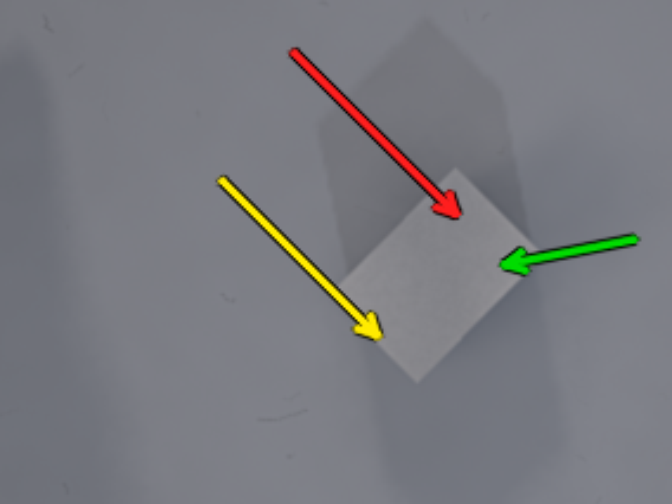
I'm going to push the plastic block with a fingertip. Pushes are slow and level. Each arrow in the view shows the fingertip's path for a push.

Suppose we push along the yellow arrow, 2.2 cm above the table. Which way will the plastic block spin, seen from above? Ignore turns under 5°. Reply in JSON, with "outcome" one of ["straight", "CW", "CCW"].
{"outcome": "CCW"}
